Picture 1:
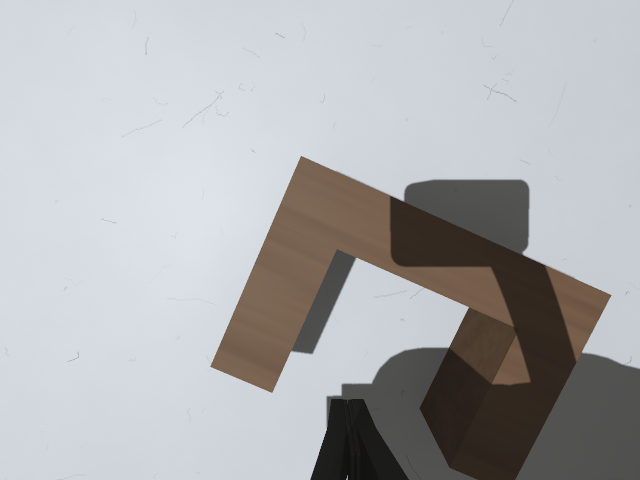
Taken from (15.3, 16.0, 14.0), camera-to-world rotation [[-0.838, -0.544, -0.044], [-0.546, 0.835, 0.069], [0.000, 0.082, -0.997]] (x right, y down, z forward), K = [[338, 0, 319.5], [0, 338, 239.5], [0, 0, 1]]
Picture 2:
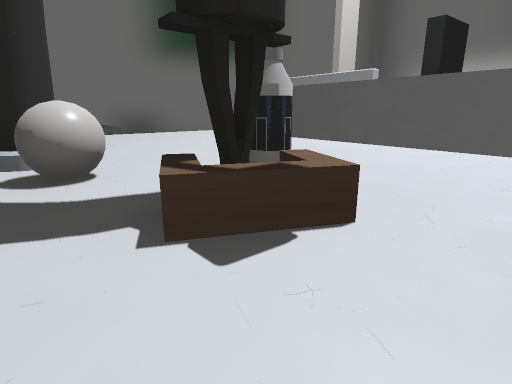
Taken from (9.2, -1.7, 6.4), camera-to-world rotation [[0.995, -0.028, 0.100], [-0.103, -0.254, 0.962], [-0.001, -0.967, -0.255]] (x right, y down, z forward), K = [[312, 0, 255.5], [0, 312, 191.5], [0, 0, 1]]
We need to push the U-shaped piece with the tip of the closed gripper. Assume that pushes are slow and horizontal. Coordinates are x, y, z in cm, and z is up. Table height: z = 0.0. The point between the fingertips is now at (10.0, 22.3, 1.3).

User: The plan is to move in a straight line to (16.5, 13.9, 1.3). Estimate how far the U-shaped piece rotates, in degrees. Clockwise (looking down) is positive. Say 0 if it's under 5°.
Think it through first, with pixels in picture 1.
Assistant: The push goes from (347, 420) to (326, 146).
In picture 1, it goes mostly up.
The center of mass is at (405, 296).
The push's line passes left of the center of mass.
Pushing up, left of the center of mass, turns it clockwise.
Answer: 37
